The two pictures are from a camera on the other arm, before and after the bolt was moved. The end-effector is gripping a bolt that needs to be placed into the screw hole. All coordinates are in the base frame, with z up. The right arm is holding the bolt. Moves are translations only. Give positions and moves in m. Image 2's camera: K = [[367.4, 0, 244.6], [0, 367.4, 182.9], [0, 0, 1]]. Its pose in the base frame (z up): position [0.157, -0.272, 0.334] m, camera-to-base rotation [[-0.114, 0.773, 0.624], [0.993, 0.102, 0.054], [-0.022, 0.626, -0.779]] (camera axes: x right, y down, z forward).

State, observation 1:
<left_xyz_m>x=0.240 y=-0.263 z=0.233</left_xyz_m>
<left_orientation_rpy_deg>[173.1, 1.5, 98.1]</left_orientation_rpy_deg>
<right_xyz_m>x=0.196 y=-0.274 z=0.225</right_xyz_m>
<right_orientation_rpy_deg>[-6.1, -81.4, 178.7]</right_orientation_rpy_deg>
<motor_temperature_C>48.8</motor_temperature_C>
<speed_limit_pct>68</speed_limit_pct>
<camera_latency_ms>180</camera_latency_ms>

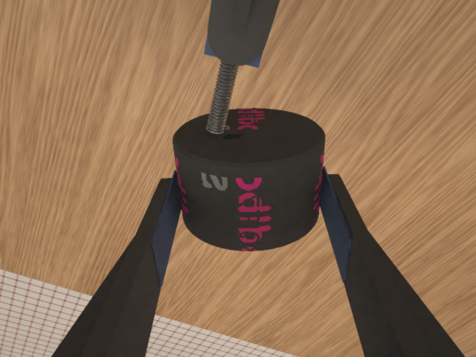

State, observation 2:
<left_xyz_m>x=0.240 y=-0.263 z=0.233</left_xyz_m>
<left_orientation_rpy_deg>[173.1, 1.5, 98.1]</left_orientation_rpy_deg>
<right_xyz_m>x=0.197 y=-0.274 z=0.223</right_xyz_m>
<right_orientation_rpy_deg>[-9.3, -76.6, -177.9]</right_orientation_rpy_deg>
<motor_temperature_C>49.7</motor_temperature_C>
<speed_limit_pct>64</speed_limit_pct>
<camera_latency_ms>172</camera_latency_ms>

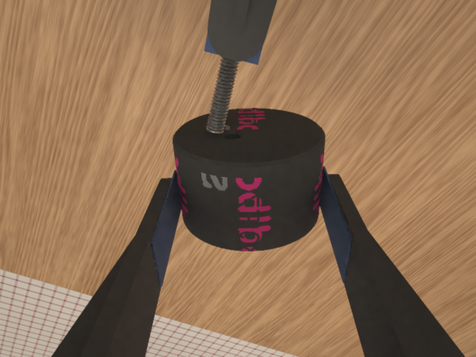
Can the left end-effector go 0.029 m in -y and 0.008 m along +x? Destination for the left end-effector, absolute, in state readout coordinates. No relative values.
x=0.248 y=-0.292 z=0.233

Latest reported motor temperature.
49.7 C

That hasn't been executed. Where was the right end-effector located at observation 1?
x=0.196 y=-0.274 z=0.225
